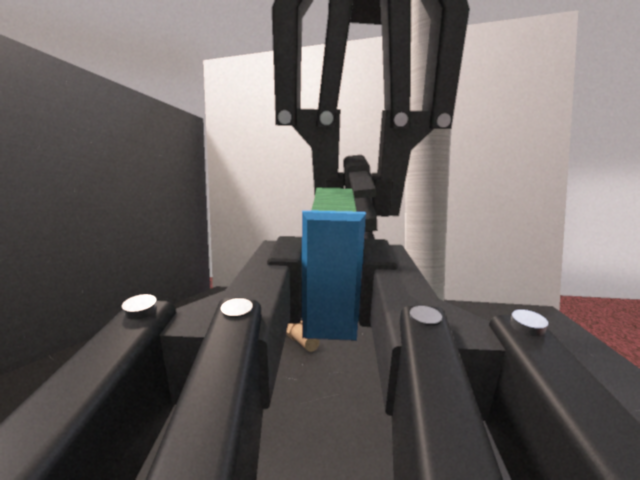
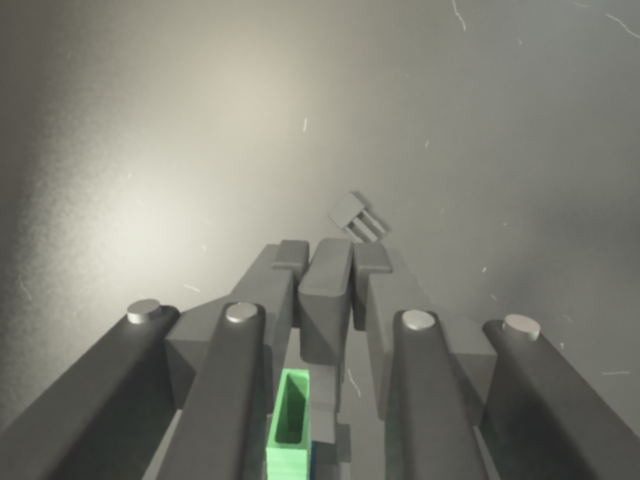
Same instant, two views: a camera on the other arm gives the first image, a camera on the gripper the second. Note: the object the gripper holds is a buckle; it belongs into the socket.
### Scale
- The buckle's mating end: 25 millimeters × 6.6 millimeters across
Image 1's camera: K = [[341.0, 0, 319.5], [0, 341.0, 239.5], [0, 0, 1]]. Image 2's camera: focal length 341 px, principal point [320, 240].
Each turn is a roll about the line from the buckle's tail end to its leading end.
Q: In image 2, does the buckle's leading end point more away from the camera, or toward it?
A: Away
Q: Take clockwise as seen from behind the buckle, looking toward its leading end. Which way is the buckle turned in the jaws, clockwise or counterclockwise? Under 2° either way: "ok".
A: Clockwise
